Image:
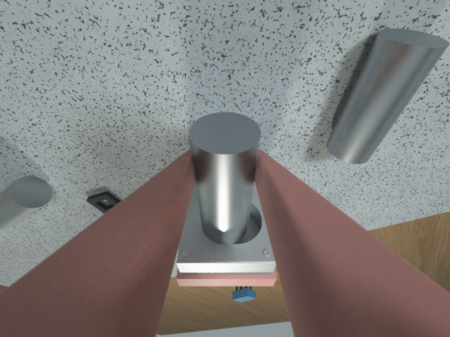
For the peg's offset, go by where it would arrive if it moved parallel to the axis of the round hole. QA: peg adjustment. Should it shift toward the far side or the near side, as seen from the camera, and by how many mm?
Far side, 3.4 mm

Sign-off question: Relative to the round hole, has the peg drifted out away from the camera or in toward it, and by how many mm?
In toward the camera, 3.4 mm

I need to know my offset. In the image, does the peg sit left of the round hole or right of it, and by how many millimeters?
Left of it, 7.4 mm

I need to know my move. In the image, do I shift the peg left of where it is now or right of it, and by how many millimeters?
Right of it, 7.4 mm
